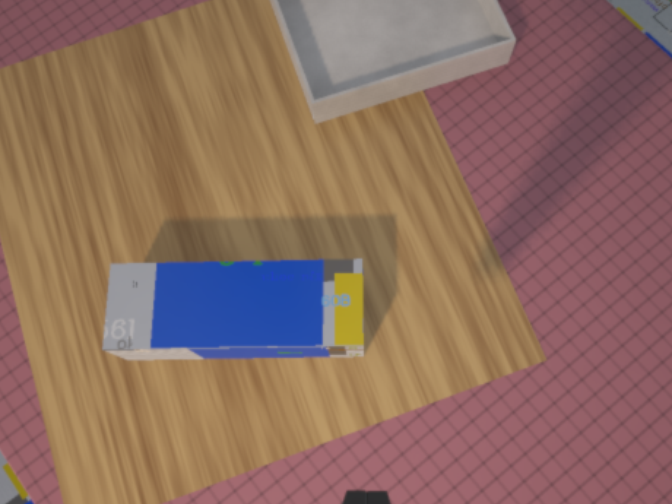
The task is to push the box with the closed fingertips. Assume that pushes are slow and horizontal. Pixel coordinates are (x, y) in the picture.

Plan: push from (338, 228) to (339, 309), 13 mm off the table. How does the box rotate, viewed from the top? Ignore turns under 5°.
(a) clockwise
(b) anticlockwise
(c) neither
a
